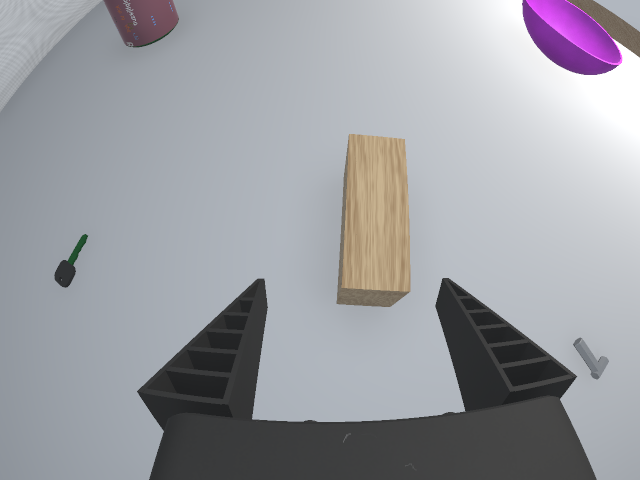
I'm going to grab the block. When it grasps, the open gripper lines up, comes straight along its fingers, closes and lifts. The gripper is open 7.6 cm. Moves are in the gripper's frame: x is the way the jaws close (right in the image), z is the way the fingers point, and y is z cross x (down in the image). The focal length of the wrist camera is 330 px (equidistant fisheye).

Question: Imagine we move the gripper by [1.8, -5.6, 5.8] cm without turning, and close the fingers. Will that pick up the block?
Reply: No
